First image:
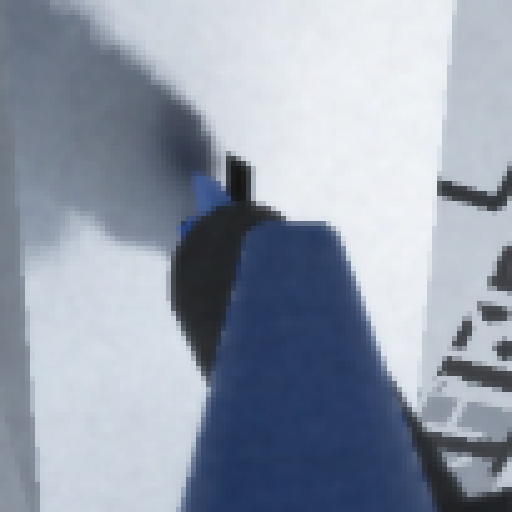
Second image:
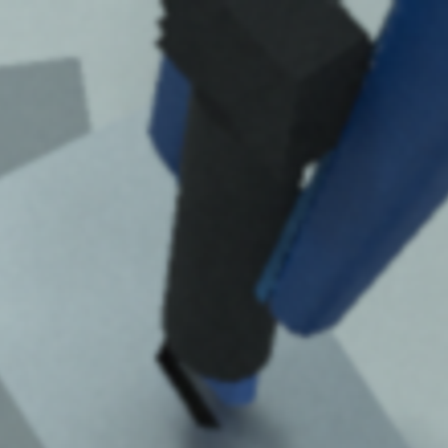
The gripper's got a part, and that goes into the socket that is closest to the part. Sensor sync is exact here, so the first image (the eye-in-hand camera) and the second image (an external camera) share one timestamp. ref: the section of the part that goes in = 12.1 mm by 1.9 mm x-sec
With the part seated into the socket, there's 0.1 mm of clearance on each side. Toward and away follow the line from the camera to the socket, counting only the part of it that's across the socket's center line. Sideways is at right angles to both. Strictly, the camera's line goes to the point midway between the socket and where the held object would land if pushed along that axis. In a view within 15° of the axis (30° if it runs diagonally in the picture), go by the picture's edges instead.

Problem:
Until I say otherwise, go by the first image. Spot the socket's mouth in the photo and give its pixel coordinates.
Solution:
(239, 223)
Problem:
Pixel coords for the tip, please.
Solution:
(210, 227)
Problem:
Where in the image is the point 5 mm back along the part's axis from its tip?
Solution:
(227, 257)
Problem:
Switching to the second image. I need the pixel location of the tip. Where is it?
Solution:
(210, 375)
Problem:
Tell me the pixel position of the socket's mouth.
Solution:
(184, 388)
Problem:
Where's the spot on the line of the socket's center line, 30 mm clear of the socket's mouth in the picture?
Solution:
(208, 222)
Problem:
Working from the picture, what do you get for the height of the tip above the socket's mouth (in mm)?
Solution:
1 mm
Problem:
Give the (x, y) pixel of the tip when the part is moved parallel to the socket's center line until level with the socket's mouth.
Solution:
(209, 381)
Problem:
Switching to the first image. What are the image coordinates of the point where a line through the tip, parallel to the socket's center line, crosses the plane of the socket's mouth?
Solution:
(206, 220)
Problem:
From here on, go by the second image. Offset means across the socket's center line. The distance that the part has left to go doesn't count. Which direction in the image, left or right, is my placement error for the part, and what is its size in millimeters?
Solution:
Right, 2 mm
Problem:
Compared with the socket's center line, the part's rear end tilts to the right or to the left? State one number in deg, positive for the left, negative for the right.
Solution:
0
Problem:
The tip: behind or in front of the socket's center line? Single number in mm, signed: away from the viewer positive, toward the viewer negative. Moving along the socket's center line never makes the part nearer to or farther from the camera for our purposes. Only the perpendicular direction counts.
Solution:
1
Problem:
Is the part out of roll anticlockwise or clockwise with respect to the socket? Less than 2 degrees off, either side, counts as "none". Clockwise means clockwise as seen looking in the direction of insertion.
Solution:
Anticlockwise
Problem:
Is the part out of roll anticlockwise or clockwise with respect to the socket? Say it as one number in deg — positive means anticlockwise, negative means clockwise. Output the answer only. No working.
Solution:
8
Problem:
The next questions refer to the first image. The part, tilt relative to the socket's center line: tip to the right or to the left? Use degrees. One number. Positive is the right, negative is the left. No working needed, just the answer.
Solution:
0
